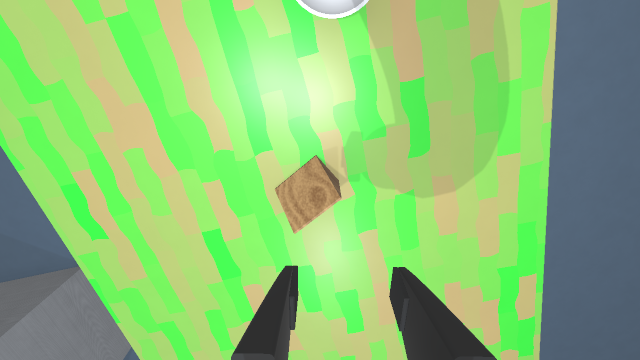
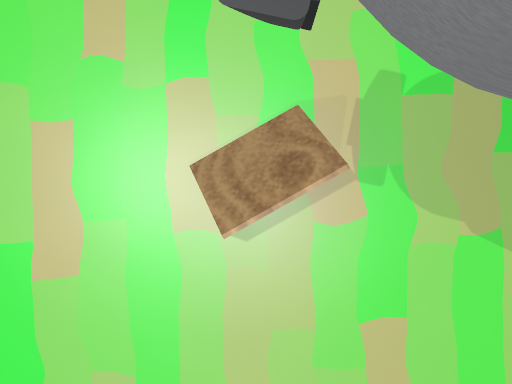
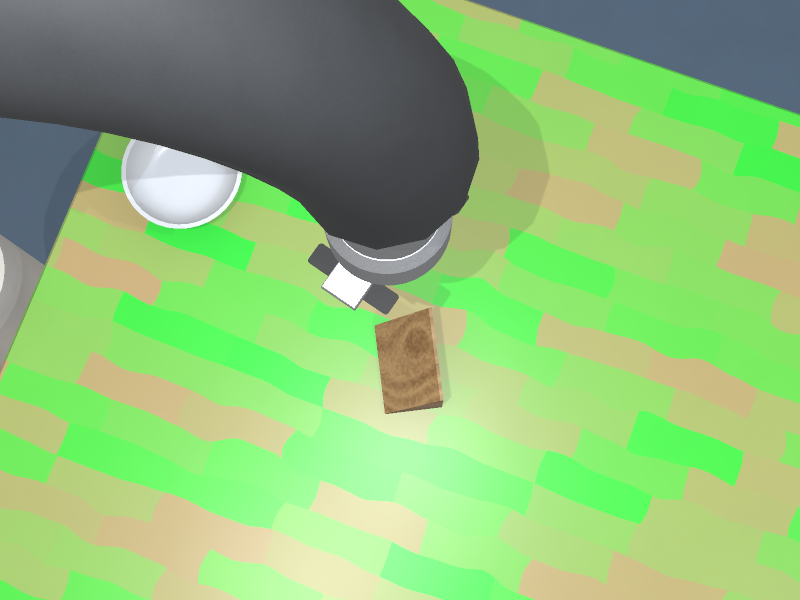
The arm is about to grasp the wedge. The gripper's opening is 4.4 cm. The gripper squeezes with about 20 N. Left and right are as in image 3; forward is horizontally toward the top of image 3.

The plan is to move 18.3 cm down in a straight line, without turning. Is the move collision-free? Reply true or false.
false
